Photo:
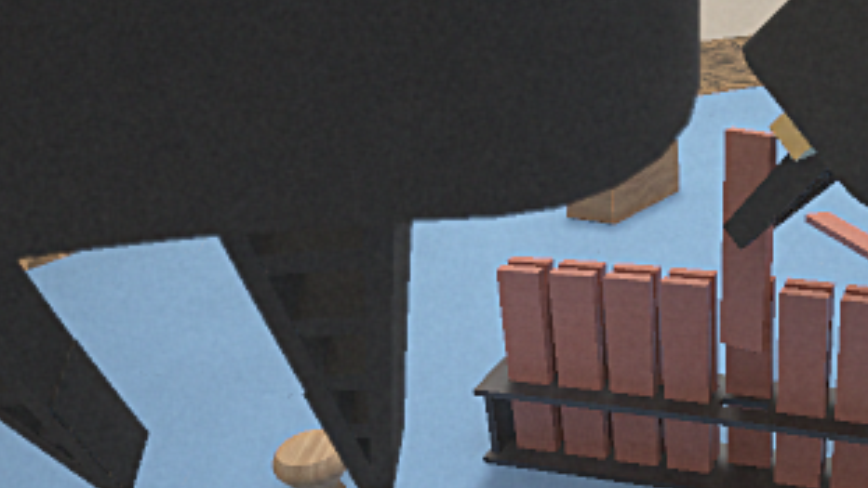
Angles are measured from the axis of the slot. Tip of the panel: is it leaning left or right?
Left.
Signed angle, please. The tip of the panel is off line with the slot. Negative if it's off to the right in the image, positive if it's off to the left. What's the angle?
2°
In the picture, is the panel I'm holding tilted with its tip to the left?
Yes
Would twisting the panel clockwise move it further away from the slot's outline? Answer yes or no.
Yes
